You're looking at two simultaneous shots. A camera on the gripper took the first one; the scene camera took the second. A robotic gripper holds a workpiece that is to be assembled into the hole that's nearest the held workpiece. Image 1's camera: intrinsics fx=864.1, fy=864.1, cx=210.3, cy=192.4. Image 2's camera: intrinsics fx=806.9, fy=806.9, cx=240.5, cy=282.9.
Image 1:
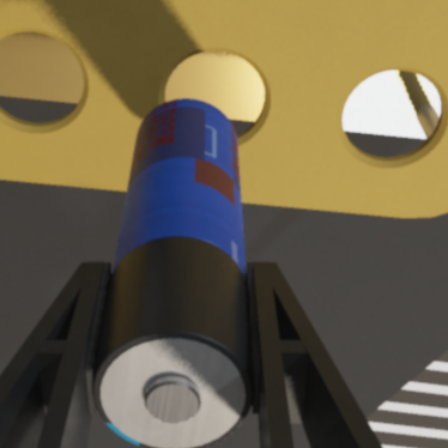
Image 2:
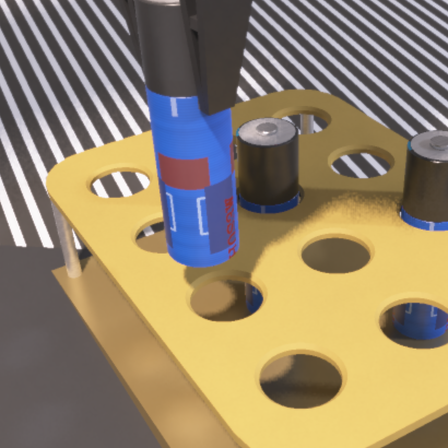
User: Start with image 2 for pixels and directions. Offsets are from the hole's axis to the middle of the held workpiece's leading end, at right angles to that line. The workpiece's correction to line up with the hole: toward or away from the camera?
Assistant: Toward
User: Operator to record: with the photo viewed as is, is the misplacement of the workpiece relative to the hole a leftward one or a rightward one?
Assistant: Leftward
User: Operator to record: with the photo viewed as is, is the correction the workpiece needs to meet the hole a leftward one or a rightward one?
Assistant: Rightward
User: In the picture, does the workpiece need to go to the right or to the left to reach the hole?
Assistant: It needs to go to the right.
